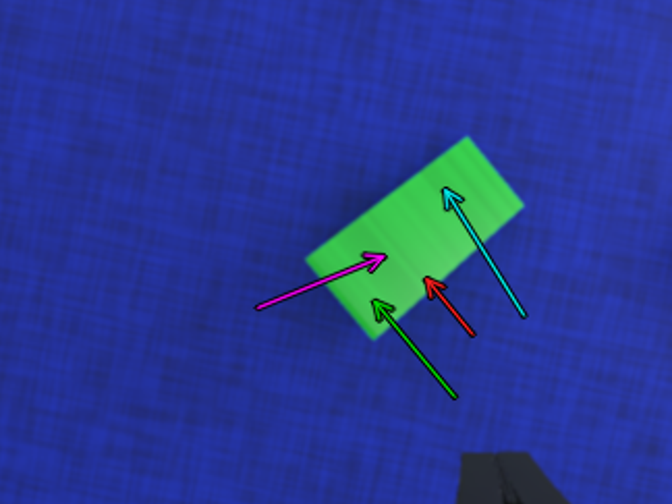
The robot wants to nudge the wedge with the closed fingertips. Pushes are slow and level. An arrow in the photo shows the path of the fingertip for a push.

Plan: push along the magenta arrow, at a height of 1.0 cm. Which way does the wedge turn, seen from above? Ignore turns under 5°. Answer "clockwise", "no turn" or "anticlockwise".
no turn
